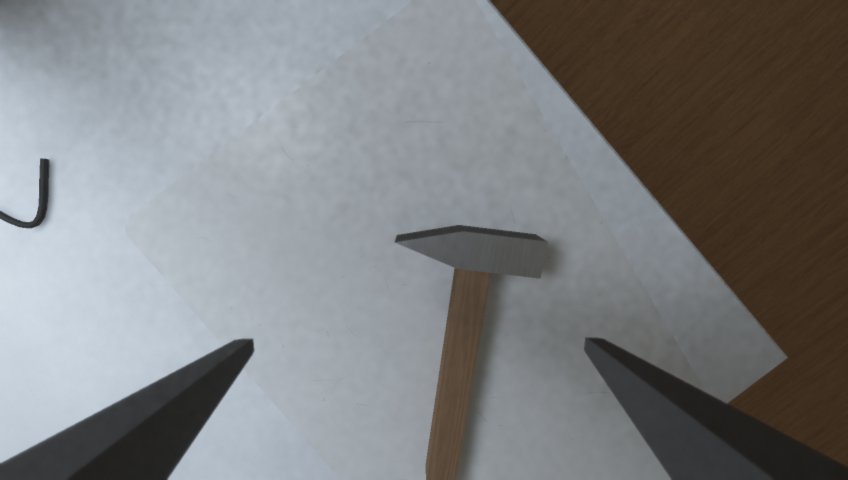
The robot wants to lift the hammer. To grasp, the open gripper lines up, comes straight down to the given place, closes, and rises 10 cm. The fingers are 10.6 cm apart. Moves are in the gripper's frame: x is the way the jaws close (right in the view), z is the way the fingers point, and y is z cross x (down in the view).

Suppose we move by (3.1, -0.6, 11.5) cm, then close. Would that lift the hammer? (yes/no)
yes

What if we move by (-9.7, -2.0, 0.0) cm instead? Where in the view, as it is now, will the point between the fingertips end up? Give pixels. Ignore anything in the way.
(104, 285)

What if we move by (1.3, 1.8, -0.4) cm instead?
(458, 400)

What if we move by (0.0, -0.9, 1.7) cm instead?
(420, 298)

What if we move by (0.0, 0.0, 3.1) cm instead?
(420, 307)

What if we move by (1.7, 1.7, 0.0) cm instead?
(472, 392)

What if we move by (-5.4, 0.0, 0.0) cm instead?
(250, 344)

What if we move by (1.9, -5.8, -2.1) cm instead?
(499, 160)

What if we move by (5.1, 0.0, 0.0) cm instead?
(578, 343)
